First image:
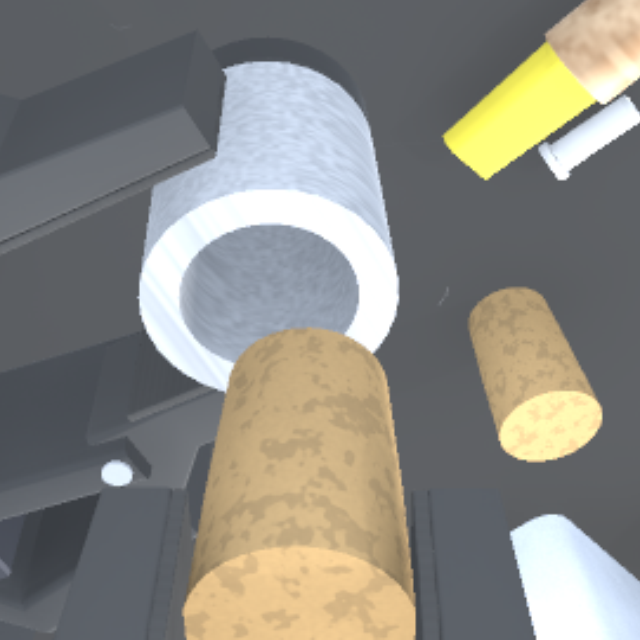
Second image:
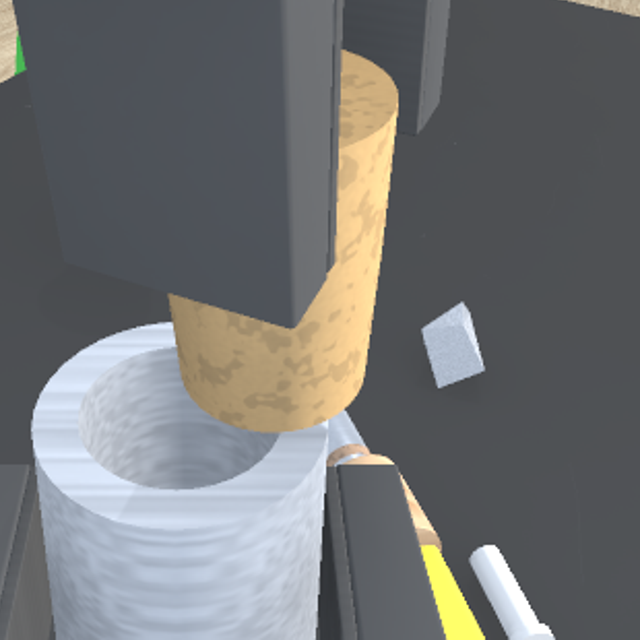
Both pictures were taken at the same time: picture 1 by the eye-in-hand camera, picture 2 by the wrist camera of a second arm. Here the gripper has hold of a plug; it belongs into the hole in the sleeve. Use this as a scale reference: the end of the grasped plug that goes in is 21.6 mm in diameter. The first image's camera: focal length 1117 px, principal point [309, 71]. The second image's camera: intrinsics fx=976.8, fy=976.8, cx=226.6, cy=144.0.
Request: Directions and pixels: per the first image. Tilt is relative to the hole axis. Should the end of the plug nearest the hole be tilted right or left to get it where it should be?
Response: left
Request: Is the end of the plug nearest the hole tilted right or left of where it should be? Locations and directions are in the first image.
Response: right
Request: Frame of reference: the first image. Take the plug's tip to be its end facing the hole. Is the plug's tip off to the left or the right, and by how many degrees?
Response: The right, 4°
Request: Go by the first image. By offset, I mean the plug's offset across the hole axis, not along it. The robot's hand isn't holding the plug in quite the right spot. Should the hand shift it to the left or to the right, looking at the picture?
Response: It should shift it to the left.
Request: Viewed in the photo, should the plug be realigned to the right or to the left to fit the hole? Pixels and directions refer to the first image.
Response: Left
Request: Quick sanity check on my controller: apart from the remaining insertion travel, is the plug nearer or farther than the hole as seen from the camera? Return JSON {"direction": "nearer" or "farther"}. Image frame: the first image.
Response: {"direction": "farther"}
